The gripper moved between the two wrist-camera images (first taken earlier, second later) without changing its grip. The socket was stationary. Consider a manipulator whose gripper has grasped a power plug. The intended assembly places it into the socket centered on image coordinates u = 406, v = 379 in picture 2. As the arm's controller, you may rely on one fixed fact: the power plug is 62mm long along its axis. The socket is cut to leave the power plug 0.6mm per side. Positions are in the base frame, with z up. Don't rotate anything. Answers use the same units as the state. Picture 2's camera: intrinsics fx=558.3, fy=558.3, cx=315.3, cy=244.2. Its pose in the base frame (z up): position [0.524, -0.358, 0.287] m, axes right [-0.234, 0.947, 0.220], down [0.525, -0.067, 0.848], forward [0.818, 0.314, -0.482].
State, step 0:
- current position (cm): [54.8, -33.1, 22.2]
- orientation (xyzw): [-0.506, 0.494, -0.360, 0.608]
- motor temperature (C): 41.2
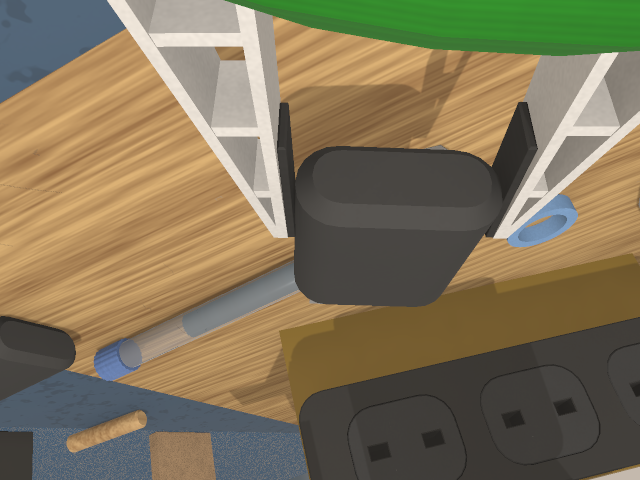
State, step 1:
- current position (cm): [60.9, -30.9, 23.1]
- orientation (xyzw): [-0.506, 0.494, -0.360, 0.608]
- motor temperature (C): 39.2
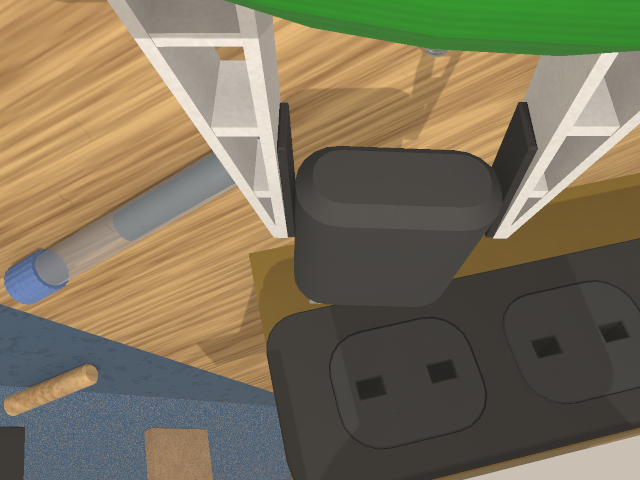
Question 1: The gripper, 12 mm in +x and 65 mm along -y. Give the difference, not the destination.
[1.2, -6.5, 0.0]

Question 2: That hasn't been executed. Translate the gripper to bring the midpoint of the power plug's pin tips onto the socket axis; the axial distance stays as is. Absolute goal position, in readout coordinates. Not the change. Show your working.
Now at [60.9, -30.9, 23.1]
Move by [-0.3, 1.0, 1.8]
x: 60.9 - 0.3 = 60.6
y: -30.9 + 1.0 = -29.9
z: 23.1 + 1.8 = 24.9
Answer: [60.6, -29.9, 24.9]

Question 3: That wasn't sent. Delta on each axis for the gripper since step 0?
[6.1, 2.2, 0.9]
